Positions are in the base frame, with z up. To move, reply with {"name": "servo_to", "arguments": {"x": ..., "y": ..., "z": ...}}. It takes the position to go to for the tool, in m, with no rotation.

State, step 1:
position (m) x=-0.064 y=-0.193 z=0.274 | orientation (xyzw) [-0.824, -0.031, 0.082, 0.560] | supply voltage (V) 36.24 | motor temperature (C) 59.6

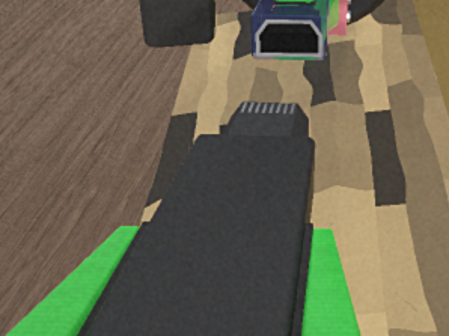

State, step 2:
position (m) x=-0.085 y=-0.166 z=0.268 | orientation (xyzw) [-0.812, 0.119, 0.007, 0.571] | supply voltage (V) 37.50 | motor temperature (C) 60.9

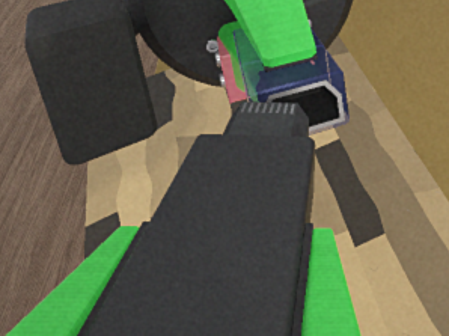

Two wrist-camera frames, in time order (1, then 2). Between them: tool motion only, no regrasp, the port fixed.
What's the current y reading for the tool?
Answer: -0.166 m
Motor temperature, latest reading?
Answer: 60.9 C
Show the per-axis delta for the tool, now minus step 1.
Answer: x=-0.021 y=0.027 z=-0.006
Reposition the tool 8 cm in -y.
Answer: {"name": "servo_to", "arguments": {"x": -0.085, "y": -0.246, "z": 0.268}}
